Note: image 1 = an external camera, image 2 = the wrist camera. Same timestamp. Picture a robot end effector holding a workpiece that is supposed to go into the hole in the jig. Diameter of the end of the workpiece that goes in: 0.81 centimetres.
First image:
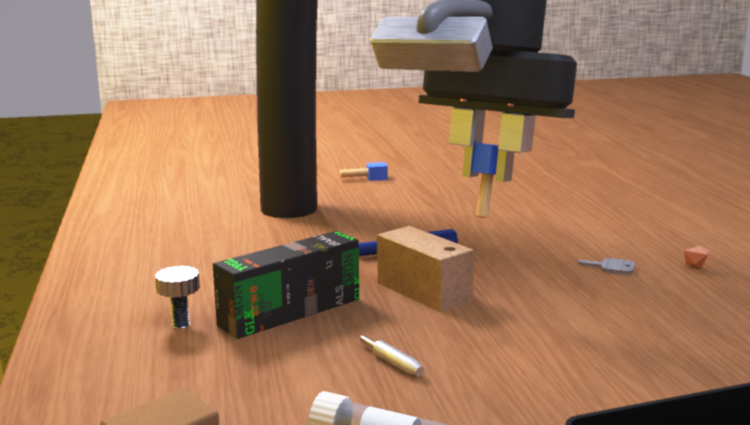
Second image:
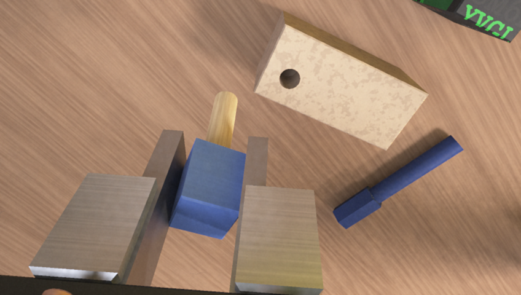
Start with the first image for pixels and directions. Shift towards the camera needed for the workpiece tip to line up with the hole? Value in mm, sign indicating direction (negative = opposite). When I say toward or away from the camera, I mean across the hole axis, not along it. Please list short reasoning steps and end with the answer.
The first image: tip at (481, 217), hole at (449, 249)
The second image: tip at (226, 98), hole at (289, 79)
Let g be the gap along the axis, d the offset away from the first image's camera, and s the offset to the right in the first image
s ≈ 21.6 mm
In the first image it looks 22.1 mm out along the axis: 0.94 g + 0.34 d - 0.01 s = 22.1
In the second image it looks 3.6 mm out along the axis: 0.32 g + 0.93 d + 0.2 s = 3.6
Solving: g = 27.4 mm, d = -10.2 mm
Answer: -10.2
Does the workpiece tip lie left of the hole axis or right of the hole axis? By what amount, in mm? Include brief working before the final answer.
Tip at (481, 217), hole at (449, 249)
Gap along the axis ≈ 27.3 mm
Pushed straight in, it lands at (480, 254)
Its miss has a component of 30.9 px right
Scale that way ≈ 1.43 px/mm
Offset = 30.9 / 1.43 = 21.6 mm
Answer: 21.6 mm right
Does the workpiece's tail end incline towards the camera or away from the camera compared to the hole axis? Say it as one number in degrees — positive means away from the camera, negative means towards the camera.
15
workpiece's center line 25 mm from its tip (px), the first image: (486, 181)
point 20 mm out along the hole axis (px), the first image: (450, 222)
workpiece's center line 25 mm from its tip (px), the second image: (217, 148)
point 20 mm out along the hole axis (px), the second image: (291, 95)
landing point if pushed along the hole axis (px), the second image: (234, 74)
